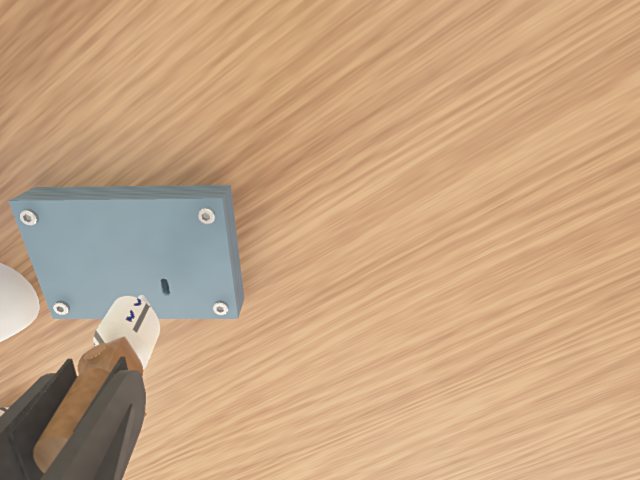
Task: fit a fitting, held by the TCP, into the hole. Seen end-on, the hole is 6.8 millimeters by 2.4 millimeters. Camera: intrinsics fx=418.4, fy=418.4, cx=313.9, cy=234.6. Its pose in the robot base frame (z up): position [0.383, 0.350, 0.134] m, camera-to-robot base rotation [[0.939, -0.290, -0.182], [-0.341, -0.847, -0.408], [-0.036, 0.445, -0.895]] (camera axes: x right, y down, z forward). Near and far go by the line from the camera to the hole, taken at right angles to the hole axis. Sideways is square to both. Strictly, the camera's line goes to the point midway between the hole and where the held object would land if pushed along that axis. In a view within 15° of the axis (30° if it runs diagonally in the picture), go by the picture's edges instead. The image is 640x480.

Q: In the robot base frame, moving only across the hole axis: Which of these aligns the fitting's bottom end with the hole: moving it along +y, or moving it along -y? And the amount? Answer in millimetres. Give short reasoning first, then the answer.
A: Move right ≈ 2.6 mm, along [0.57, -0.82, 0.00]
Move farther from the camera ≈ -1.9 mm, along [-0.82, -0.57, 0.00]
y: 2.6 × -0.82 + -1.9 × -0.57 = -1.0 mm
Answer: -y, 1.0 mm

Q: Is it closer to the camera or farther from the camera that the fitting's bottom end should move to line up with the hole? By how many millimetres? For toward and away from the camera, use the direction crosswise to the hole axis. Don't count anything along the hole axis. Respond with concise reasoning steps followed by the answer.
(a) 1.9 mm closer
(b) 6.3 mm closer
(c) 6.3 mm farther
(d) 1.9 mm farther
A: Leading end at (145, 302), hole at (164, 287)
Gap along the axis ≈ 9.4 mm
Pushed straight in, it lands at (155, 287)
Its miss has a component of 4.4 px farther from the camera
Scale that way ≈ 2.29 px/mm
Offset = 4.4 / 2.29 = 1.9 mm
Answer: a

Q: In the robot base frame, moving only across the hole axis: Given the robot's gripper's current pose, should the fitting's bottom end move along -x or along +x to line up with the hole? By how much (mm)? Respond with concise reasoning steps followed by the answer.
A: Move right ≈ 2.6 mm, along [0.57, -0.82, 0.00]
Move farther from the camera ≈ -1.9 mm, along [-0.82, -0.57, 0.00]
x: 2.6 × 0.57 + -1.9 × -0.82 = 3.0 mm
Answer: +x, 3.0 mm

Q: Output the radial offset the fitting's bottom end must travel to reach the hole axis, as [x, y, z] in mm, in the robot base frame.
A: [3.1, -1.0, 0.0]

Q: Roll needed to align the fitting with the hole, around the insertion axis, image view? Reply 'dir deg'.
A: cw 18

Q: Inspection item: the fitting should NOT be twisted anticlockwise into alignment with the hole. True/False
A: True

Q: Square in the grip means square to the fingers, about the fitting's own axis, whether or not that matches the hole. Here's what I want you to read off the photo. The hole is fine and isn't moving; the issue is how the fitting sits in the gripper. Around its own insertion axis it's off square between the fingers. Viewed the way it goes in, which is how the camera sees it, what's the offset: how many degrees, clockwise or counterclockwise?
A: 18 degrees counterclockwise

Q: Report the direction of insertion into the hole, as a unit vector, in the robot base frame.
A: [0.00, 0.00, -1.00]

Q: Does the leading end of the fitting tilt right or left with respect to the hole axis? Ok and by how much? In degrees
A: left, 4°

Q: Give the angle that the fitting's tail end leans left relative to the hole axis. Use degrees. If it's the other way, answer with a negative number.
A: -4

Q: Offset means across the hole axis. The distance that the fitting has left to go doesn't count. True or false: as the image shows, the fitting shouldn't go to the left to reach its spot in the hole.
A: True

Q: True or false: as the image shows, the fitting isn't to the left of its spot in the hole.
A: False

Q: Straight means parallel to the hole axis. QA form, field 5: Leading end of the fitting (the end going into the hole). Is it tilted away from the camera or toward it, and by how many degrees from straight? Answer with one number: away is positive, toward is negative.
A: 9°

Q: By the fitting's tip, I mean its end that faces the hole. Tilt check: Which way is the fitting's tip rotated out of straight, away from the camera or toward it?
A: The tip is rotated 9° away from the camera.
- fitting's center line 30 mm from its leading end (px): (115, 360)
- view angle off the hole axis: 39°
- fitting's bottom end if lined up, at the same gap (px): (154, 302)
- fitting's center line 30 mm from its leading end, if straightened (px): (100, 369)
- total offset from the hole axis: 3.2 mm
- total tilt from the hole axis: 10°
